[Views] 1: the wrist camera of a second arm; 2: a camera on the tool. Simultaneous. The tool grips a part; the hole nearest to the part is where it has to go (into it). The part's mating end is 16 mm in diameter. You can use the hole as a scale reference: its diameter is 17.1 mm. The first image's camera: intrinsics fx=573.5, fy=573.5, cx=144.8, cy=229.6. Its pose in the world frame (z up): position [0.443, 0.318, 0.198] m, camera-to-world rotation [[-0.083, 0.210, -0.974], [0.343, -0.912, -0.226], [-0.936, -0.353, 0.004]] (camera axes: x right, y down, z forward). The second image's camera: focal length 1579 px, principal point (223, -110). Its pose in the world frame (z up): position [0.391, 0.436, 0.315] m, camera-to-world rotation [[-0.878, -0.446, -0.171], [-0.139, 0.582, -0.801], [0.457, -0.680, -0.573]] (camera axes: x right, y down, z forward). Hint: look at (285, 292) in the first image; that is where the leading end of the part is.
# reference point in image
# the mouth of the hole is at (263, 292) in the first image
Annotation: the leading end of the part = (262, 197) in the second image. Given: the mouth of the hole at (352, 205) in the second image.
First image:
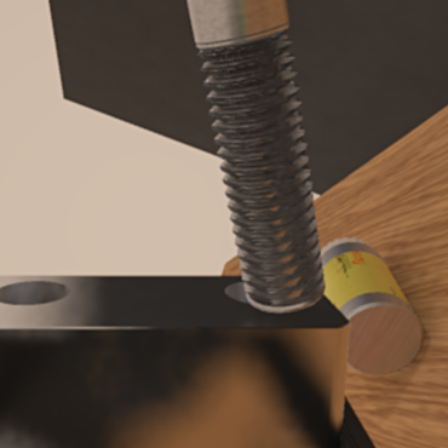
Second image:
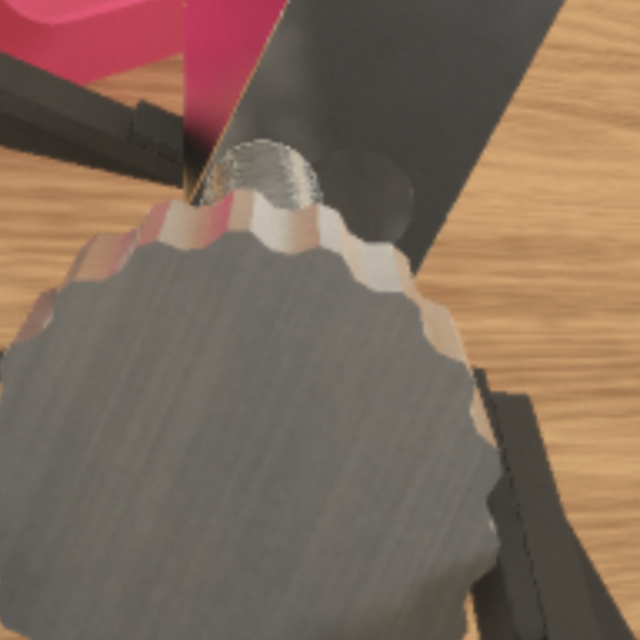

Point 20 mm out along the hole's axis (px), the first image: (267, 203)
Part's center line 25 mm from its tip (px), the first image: (265, 175)
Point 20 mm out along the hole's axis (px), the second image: (368, 285)
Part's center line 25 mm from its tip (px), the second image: (258, 243)
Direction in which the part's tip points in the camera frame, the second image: [0.05, -0.02, 1.00]
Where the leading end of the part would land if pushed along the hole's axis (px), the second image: (261, 181)
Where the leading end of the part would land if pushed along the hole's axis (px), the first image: (284, 312)

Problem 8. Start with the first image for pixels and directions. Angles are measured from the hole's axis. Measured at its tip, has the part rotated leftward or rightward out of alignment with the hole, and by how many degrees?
Rightward, 11°

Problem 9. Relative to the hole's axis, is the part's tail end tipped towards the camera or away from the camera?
Towards

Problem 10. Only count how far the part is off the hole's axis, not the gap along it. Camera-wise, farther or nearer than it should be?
Nearer

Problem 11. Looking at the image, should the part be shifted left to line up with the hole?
Yes

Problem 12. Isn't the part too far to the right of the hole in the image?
Yes

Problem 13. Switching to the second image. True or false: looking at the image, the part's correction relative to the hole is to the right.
True

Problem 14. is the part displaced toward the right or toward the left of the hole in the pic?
toward the left

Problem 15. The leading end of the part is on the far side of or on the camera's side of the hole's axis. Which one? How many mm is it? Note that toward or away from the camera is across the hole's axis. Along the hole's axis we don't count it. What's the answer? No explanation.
6 mm to the camera's side
